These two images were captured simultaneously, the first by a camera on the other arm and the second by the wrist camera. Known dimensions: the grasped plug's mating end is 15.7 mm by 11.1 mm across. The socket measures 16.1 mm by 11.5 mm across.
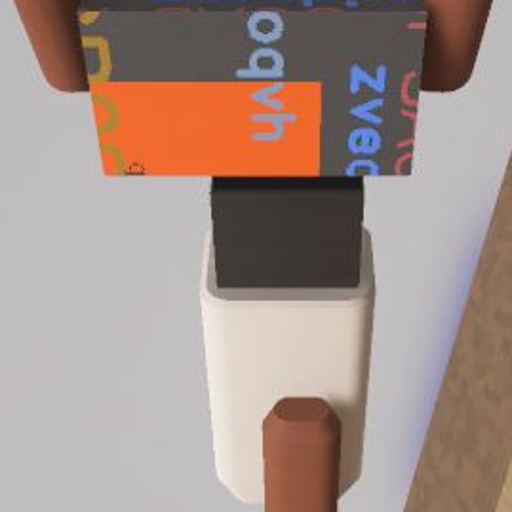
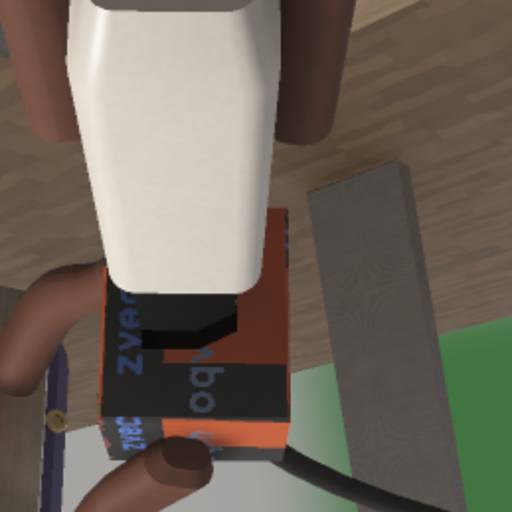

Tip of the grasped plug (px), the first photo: (287, 160)
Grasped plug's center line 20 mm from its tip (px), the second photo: (184, 173)
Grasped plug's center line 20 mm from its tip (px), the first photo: (288, 305)
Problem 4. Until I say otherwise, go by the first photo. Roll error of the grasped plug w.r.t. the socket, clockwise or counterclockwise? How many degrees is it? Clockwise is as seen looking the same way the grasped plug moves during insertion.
0.0°
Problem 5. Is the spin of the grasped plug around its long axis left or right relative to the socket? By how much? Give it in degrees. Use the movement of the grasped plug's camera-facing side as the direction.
0.0°
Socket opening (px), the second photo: (190, 288)
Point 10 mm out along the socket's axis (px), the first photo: (287, 201)
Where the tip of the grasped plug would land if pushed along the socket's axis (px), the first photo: (287, 118)
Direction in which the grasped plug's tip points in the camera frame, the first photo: [0.00, -0.69, -0.73]
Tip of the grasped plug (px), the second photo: (189, 269)
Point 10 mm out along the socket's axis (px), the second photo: (188, 248)
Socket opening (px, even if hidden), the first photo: (287, 118)
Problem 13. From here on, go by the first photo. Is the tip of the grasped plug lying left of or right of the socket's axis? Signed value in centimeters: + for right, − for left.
0.00
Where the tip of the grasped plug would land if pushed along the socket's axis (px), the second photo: (190, 288)
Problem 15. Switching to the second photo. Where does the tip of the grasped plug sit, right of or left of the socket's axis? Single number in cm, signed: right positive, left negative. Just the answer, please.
0.00
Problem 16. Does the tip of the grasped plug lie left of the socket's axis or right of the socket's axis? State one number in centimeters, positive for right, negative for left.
0.00
